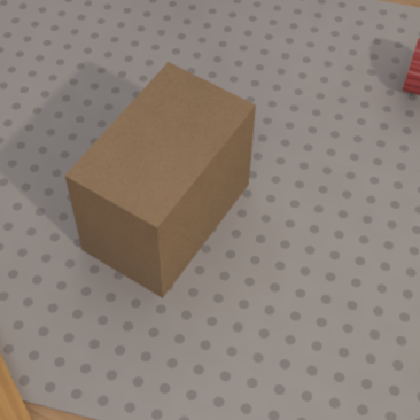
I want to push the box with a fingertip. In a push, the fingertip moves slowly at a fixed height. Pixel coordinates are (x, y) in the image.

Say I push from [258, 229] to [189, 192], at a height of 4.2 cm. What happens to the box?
It slides along with almost no turn.
